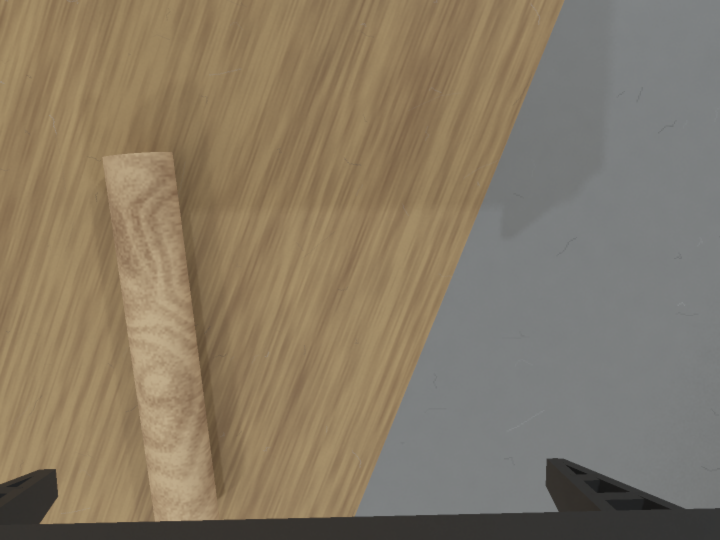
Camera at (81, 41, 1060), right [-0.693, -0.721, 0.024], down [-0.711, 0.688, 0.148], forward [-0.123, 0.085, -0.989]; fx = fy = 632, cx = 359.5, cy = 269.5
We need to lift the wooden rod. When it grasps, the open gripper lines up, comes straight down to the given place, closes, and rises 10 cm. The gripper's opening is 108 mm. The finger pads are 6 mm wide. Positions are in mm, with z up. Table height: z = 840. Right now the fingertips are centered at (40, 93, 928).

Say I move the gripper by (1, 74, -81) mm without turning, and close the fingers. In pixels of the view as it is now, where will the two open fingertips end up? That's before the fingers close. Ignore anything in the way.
(15, 508) and (319, 501)

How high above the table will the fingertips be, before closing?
7 mm

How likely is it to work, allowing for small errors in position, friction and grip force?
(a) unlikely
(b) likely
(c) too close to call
b
